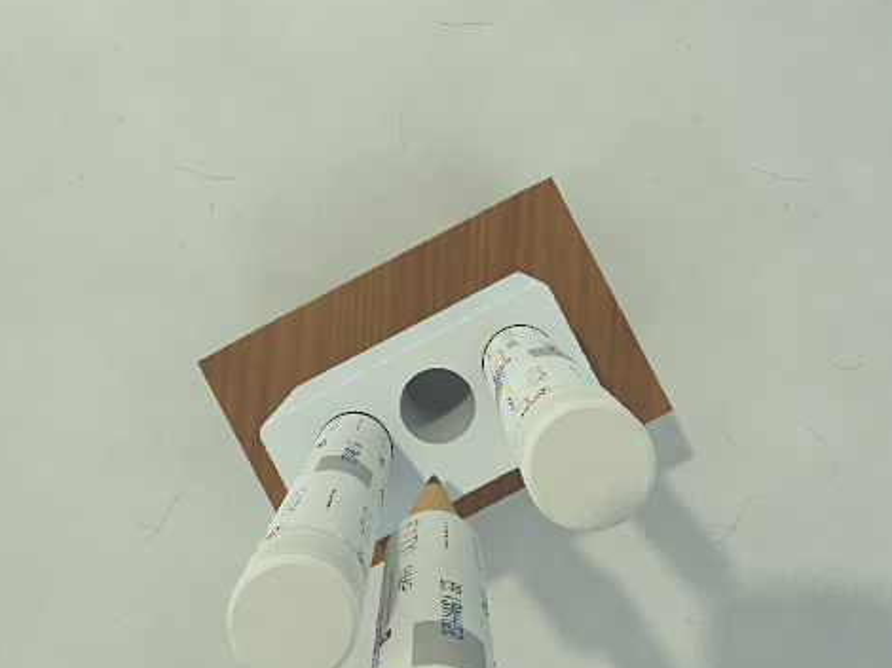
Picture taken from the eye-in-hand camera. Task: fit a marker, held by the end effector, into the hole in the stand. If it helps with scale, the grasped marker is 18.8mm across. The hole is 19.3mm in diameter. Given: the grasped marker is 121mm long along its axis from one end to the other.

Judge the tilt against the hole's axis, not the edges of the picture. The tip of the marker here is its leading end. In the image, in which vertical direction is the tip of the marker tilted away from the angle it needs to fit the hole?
Up
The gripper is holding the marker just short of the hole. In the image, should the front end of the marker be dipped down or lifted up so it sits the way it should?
down
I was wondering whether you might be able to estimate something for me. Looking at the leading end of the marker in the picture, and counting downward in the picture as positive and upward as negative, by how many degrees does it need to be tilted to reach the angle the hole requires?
+5.5°
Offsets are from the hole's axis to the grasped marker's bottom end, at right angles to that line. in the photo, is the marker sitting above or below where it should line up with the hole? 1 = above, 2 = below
2
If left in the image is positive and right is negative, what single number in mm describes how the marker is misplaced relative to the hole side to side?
+1 mm
